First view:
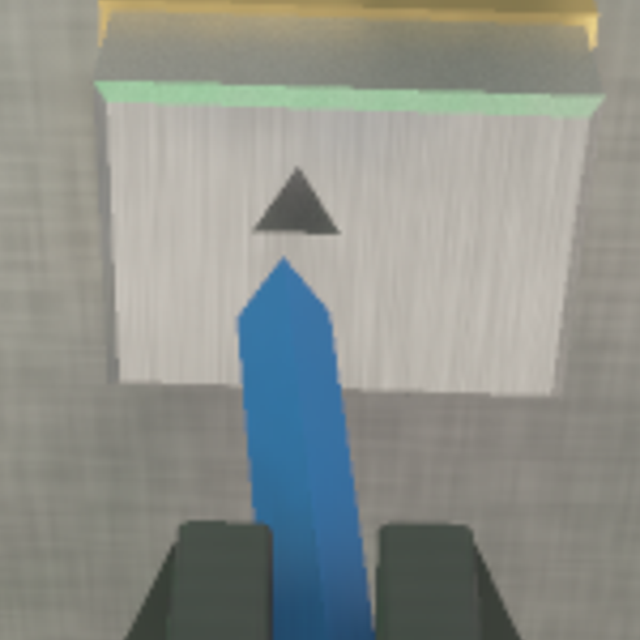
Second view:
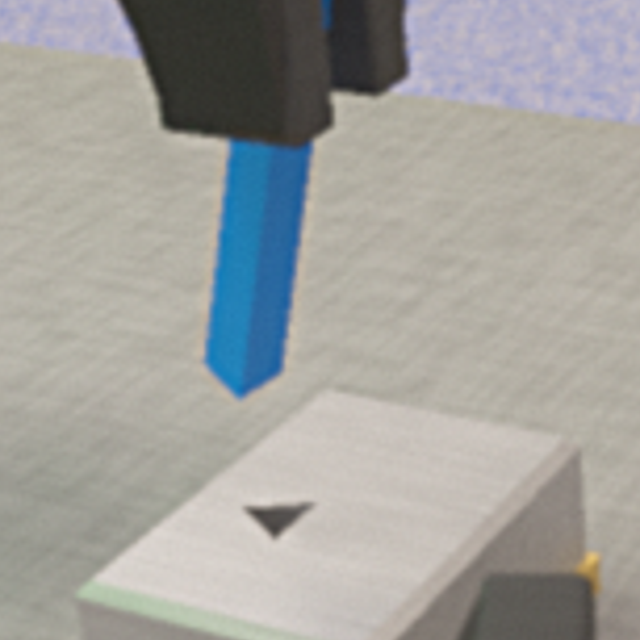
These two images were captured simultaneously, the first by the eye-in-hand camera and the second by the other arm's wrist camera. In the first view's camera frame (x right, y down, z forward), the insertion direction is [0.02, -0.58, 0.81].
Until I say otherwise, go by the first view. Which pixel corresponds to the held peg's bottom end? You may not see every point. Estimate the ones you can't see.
(282, 291)

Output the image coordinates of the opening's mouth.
(296, 211)

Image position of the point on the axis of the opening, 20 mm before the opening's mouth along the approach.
(292, 327)

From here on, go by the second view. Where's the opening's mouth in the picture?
(278, 516)

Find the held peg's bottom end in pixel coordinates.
(241, 383)

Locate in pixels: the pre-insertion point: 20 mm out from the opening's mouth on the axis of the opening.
(256, 357)

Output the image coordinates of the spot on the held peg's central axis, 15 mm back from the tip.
(257, 258)

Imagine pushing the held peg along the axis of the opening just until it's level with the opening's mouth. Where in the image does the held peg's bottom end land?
(260, 517)

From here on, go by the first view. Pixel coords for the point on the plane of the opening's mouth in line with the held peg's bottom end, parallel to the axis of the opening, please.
(287, 195)

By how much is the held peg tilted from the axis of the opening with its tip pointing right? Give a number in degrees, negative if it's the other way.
-7

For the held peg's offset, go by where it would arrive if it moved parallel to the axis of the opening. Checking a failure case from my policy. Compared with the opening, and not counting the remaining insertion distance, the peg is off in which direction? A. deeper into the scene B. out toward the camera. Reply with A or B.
B

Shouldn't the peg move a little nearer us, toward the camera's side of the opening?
No

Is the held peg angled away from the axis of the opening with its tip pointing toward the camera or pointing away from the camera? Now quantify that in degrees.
11 degrees toward

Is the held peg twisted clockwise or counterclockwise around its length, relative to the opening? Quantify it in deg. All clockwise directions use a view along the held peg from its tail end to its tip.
2 degrees counterclockwise

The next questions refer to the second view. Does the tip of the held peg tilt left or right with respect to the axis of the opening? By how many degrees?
13 degrees left
